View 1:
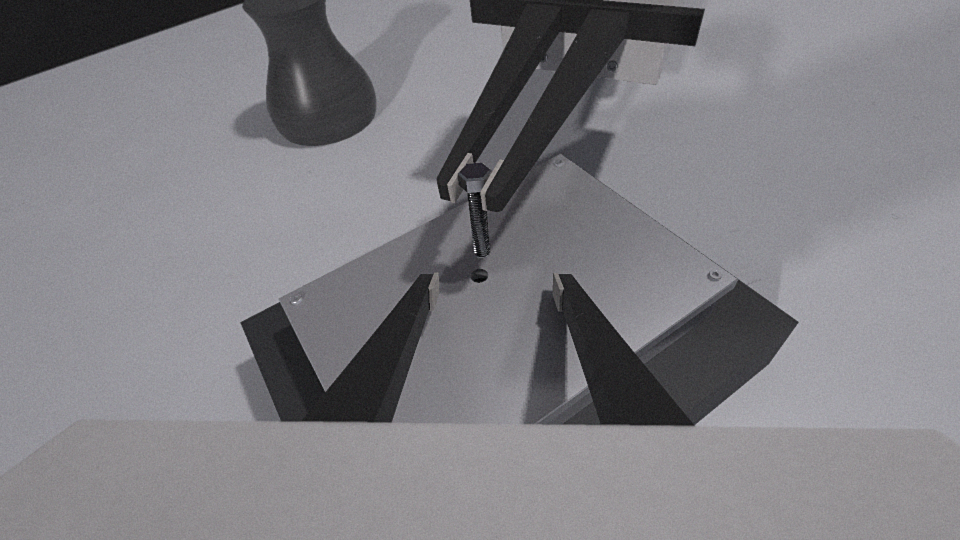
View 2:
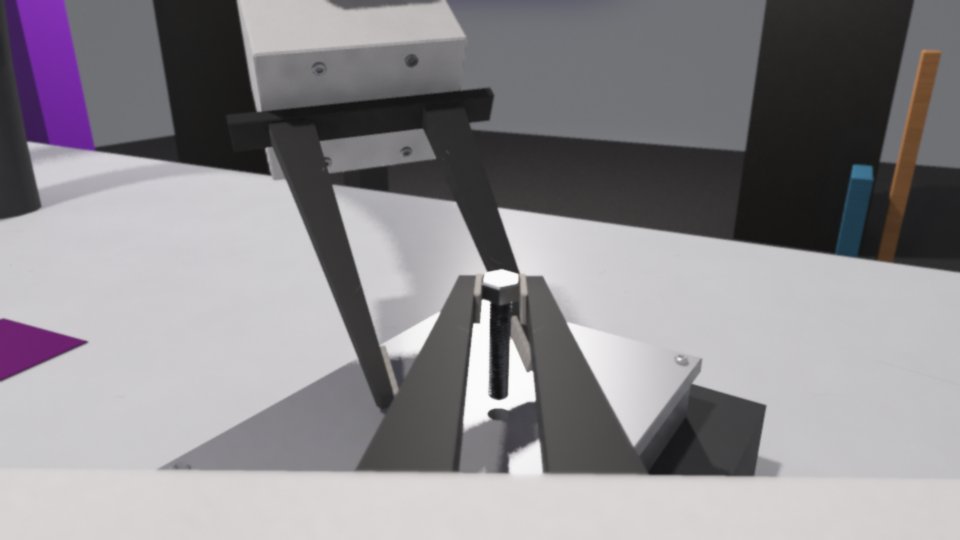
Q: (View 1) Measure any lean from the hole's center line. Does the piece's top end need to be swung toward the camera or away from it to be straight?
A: The top end needs to be swung toward the camera.
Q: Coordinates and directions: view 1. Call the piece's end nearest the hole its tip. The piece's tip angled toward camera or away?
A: toward
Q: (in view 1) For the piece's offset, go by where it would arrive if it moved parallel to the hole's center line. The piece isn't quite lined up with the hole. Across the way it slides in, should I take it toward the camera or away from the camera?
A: toward
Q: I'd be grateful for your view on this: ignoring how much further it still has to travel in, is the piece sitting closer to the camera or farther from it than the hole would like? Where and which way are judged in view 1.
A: farther
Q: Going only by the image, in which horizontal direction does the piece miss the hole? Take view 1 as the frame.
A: Rightward
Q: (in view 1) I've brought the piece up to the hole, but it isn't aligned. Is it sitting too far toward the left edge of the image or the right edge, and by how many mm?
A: The right edge, 2 mm
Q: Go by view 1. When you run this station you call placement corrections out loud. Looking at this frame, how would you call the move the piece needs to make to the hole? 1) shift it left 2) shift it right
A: 1
